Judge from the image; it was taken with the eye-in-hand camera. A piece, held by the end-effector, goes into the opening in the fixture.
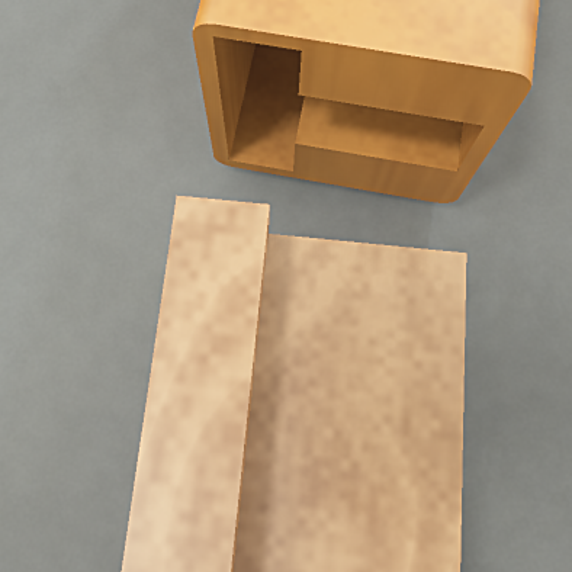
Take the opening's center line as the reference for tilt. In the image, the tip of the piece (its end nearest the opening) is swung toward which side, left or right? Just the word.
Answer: left
